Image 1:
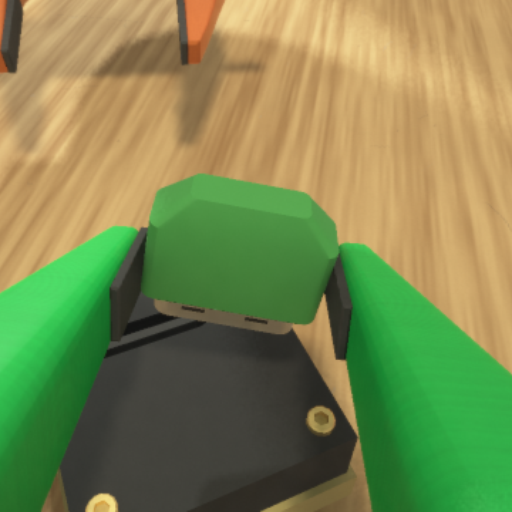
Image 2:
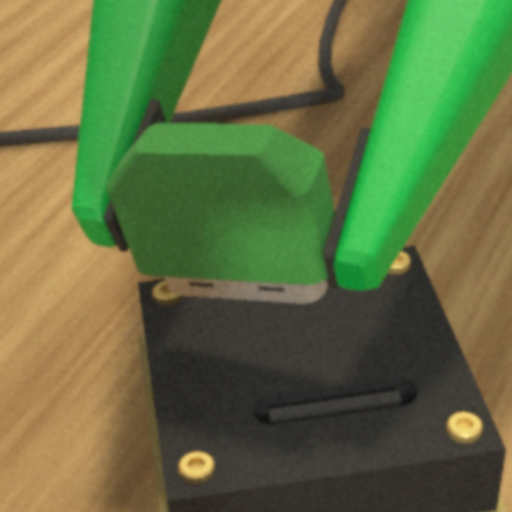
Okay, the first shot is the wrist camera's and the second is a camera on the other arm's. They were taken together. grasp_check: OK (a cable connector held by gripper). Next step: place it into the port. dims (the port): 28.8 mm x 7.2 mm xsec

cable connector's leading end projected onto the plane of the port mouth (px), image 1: (222, 359)
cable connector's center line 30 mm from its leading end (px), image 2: (204, 140)
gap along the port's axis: 0.017 m
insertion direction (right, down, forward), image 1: [-0.02, 0.77, 0.63]
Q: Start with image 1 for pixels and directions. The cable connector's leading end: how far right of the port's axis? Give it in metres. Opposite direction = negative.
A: 0.016
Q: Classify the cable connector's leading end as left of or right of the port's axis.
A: right
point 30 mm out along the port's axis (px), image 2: (335, 262)
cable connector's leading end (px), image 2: (246, 286)
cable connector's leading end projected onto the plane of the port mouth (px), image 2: (250, 358)
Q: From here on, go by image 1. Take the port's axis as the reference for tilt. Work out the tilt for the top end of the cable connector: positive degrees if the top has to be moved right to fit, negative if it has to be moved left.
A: -9°
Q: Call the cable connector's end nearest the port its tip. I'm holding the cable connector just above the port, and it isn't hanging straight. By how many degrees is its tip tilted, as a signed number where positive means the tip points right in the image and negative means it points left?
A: -9°
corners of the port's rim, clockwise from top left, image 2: (250, 398), (410, 375), (421, 403), (256, 427)
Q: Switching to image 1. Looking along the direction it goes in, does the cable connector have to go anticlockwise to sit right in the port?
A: Yes
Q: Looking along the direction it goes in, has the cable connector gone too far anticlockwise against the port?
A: No
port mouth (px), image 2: (335, 400)
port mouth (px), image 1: (149, 329)
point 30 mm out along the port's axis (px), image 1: (139, 237)
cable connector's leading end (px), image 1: (223, 312)
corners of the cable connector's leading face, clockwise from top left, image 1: (157, 287), (291, 311), (291, 337), (151, 313)
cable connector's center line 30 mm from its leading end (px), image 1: (251, 196)
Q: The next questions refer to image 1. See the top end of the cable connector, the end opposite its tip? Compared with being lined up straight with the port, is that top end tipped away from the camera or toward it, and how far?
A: Away from the camera, 4 degrees.
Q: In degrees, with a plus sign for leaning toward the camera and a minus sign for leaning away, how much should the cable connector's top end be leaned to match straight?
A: +4°
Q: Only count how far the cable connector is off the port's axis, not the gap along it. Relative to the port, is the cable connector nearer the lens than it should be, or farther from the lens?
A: Nearer
